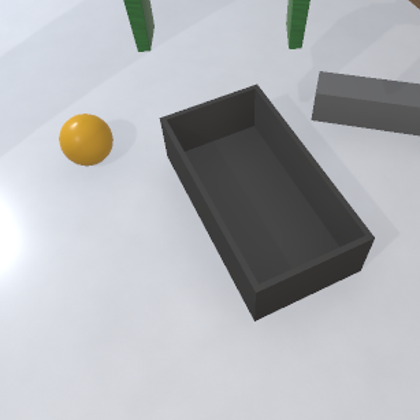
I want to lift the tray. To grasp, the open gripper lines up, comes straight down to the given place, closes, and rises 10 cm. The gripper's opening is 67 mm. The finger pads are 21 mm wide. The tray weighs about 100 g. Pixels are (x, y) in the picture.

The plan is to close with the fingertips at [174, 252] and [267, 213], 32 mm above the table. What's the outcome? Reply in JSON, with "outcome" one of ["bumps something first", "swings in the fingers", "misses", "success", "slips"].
{"outcome": "success"}
